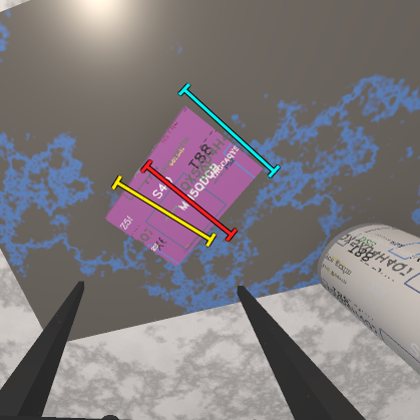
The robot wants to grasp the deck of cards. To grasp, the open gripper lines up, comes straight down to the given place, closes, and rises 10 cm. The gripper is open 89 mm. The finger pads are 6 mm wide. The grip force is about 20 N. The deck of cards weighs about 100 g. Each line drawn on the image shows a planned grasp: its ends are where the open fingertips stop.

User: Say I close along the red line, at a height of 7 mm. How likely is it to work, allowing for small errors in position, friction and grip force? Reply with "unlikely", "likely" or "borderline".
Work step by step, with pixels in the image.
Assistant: Open fingertips: (146, 166) and (231, 234)
Way in: a finger hits the deck of cards at (144, 171).
Answer: unlikely
